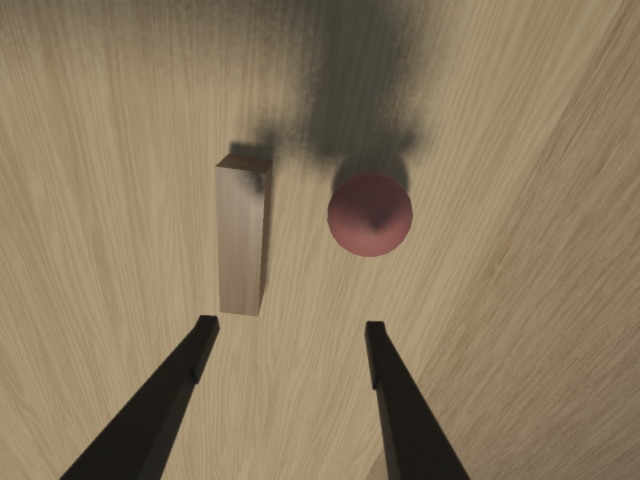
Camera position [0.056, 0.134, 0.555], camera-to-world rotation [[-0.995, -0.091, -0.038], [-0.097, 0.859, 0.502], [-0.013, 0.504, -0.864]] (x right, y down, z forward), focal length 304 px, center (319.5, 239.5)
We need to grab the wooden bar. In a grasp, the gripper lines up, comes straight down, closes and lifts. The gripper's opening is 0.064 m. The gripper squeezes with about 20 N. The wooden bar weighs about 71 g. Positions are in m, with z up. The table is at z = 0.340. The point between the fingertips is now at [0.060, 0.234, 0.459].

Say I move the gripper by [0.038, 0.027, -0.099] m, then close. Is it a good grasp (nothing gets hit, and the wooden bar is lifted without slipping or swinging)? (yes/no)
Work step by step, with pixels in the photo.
Open fingertips: [210, 248] and [294, 251]
Their height above the table: 0.020 m
Way in: clear.
The fingers overlap it by 0.011 m from their tips.
Width at the pads: 0.031 m
Once gripped, the pads press on it head-on.
Weight: about 71 g
Center of mass: [244, 241], 0.005 m horizontally from the middle of where it's gripped
The pads can hold that.
Answer: yes

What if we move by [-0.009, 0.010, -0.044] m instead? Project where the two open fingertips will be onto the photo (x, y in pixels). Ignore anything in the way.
[258, 280] and [368, 283]

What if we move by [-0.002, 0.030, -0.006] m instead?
[230, 356] and [357, 360]
